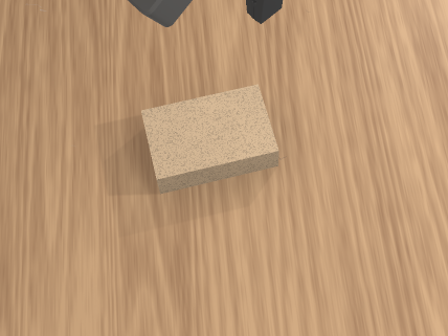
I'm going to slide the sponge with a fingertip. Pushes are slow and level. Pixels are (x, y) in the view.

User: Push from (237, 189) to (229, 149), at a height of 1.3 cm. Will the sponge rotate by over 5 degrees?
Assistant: Yes
